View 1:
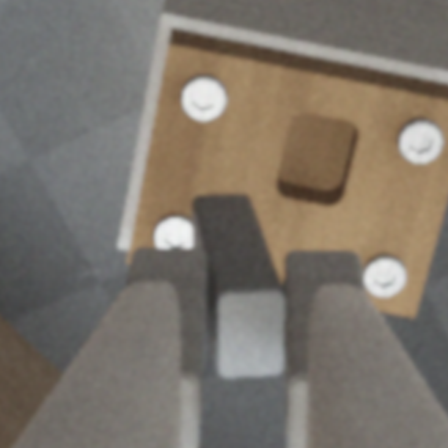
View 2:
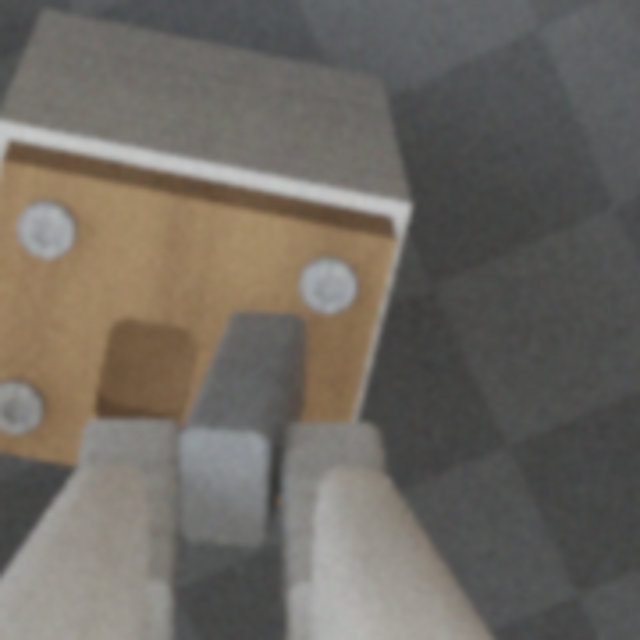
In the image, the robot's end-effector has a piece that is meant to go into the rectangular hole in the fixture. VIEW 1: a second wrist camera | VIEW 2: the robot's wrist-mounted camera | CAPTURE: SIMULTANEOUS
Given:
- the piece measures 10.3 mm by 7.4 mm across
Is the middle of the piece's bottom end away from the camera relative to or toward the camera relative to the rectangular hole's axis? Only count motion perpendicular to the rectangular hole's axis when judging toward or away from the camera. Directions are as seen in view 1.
away

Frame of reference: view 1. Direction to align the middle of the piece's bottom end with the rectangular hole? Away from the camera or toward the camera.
toward

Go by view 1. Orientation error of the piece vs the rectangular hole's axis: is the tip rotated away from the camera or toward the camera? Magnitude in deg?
0.3° toward

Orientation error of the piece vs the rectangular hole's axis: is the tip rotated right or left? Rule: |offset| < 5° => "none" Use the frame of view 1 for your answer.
left

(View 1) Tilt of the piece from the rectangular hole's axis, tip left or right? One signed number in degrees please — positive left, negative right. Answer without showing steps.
+7.9

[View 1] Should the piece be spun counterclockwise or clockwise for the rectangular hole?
Clockwise

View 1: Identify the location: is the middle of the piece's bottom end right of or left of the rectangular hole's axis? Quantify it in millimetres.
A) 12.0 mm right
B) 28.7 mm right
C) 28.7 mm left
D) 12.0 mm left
D

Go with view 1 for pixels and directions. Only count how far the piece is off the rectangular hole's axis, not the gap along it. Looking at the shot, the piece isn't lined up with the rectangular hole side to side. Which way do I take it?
Right
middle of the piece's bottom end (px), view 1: [221, 232]
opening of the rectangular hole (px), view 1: [317, 160]
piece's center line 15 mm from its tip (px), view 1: [236, 284]
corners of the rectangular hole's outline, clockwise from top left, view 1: [292, 109], [362, 123], [340, 209], [273, 195]
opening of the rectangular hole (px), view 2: [145, 377]
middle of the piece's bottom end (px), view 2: [267, 362]
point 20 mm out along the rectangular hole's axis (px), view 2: [135, 463]
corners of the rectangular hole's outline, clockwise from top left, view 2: [112, 314], [201, 331], [178, 438], [91, 422]
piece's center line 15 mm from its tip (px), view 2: [244, 427]
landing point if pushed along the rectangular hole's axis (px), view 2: [266, 324]
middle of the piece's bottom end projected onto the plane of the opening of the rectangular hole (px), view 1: [222, 201]
